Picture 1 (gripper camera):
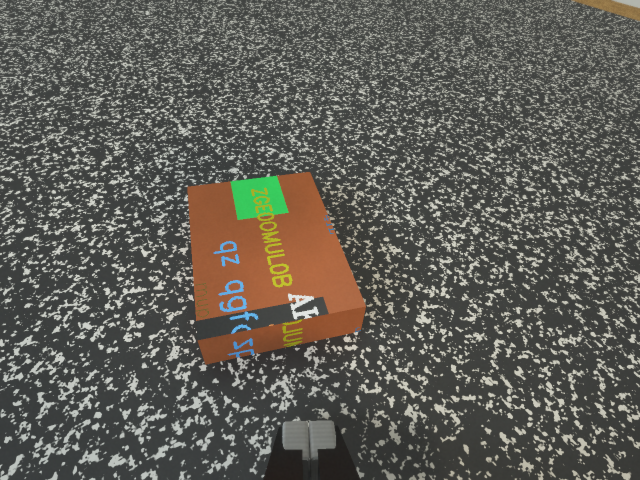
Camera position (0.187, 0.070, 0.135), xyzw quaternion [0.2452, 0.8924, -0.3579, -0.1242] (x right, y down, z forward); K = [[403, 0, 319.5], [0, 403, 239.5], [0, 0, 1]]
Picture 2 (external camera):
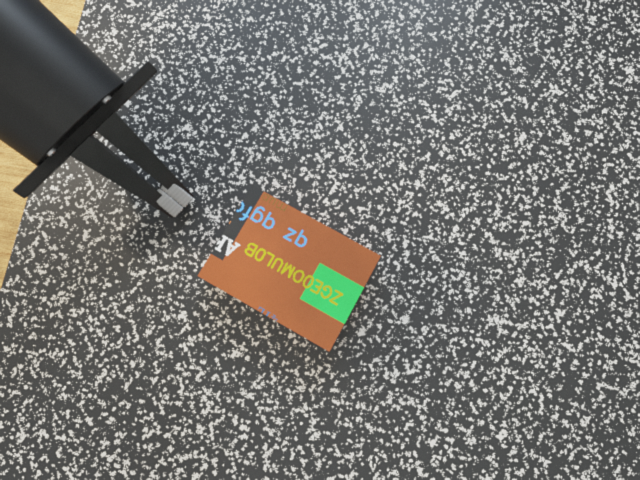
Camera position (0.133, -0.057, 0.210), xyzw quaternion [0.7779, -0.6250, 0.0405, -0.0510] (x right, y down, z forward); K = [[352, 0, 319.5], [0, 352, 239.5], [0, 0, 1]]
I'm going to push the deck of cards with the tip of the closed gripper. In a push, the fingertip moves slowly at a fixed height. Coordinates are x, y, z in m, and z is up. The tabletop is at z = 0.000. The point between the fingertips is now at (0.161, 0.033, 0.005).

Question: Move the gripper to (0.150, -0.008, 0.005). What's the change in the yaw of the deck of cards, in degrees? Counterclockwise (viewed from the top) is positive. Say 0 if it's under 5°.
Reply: 0

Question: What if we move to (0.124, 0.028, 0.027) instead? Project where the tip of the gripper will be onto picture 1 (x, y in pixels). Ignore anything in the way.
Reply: (401, 328)

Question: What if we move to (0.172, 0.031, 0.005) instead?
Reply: (274, 445)

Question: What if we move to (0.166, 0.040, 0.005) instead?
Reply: (305, 461)

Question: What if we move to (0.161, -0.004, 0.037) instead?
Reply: (248, 284)
